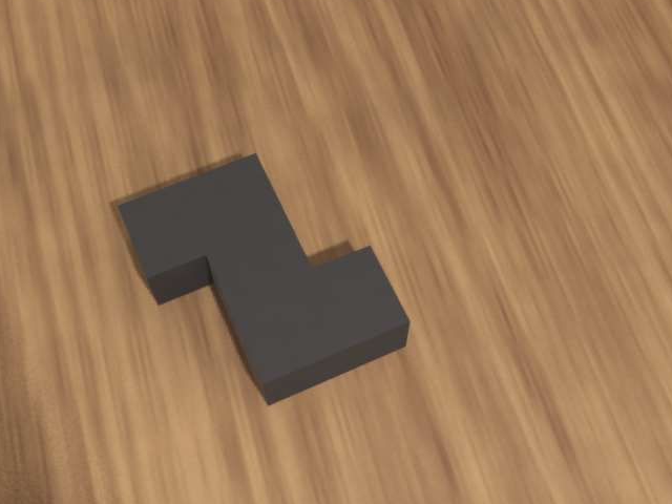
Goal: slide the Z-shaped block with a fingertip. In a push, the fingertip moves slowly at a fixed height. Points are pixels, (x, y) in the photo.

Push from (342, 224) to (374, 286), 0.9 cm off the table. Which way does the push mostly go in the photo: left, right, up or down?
down

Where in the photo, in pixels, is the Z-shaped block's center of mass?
(261, 276)

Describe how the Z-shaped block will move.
It slides, and turns clockwise by about 15° (seen from above).
